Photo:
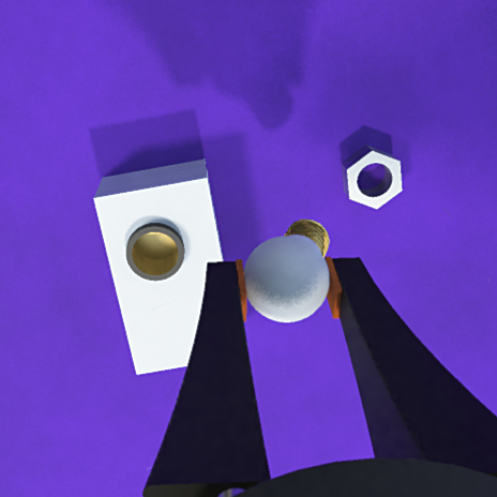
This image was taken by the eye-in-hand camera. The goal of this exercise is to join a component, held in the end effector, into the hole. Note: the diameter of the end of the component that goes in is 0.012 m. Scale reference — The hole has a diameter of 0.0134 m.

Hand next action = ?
Swing the component's rear end 21.4 deg right, pivoting on its leading end. Shift the component 42.1 mm left and 2.4 mm farther from the camera. Then slide it straight in.
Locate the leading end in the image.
[308, 238]
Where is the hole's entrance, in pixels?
[155, 254]
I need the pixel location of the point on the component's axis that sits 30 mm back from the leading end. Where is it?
[280, 288]
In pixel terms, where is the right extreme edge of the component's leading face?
[329, 238]
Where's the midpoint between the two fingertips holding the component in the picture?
[282, 270]
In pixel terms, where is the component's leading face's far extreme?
[310, 258]
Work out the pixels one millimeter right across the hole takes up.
3.5
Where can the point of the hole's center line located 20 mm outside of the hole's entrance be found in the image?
[152, 283]
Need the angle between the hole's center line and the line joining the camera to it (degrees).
22.2 deg
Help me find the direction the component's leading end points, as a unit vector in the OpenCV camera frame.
[0.34, -0.35, 0.87]
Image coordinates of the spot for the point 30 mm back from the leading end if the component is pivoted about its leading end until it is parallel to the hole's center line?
[330, 286]
